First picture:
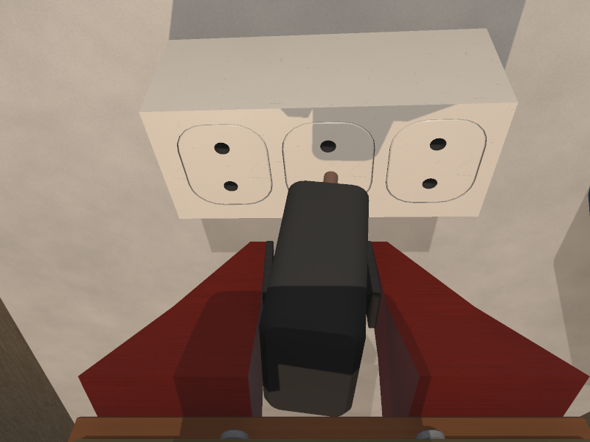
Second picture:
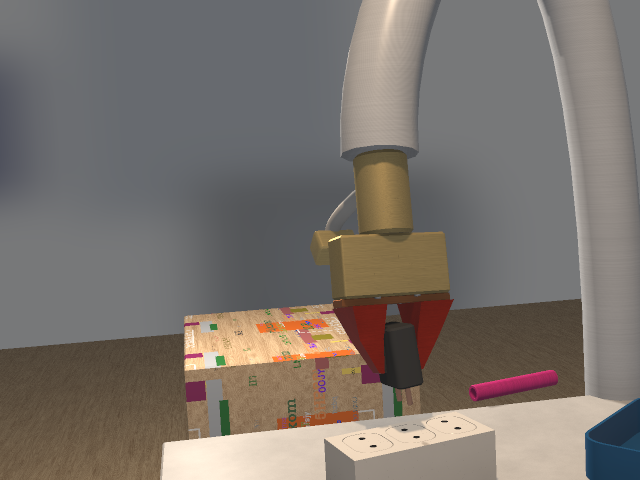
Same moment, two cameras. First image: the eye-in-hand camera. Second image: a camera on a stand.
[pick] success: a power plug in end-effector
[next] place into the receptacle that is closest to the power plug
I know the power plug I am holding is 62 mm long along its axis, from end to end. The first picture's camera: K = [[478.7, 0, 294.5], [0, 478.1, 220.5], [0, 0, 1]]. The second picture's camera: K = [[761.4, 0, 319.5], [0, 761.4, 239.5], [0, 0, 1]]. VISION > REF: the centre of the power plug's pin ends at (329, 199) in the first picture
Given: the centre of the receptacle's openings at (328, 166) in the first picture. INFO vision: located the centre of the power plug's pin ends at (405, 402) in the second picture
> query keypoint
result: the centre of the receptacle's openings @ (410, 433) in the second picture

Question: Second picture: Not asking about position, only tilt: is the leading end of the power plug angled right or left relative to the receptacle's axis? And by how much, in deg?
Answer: 7 degrees right

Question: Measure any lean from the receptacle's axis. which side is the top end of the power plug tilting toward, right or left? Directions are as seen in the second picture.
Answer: left

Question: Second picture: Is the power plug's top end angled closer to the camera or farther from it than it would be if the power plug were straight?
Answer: It's angled farther from the camera.

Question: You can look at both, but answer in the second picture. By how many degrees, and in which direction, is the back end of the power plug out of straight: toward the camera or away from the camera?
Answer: 4°, away from the camera

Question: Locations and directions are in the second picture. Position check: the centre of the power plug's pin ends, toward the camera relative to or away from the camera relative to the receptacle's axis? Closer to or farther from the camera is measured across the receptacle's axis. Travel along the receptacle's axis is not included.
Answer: Away

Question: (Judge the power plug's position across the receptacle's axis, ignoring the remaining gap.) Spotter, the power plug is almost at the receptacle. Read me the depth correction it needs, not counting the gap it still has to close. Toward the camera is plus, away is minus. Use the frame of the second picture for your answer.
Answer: +6.2 mm

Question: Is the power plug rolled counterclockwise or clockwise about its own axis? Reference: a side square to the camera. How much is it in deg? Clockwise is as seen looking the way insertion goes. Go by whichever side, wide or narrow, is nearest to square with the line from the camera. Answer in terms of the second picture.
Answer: 23 degrees counterclockwise

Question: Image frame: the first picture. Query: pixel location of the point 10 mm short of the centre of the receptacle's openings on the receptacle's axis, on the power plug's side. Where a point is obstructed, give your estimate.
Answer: (328, 186)

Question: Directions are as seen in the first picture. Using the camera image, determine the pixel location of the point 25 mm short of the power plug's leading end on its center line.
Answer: (322, 256)

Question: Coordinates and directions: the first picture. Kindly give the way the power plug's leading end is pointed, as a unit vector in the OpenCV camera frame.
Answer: [0.13, -0.68, 0.72]

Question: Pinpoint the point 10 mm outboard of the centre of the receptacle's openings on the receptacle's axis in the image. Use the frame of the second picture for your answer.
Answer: (409, 420)

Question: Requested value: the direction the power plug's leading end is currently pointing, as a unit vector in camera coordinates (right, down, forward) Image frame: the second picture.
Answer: [0.17, 0.99, 0.01]

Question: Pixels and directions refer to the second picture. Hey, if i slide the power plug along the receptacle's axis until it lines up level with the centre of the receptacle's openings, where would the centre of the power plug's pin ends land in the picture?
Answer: (406, 430)

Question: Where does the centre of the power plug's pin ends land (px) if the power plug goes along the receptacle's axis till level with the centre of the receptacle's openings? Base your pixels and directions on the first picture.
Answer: (329, 152)

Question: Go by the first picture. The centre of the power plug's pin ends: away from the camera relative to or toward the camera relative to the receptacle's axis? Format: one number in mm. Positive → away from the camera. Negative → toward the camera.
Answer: -6.9

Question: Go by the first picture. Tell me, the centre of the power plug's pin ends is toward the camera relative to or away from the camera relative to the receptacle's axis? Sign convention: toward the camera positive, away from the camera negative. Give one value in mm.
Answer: 6.9
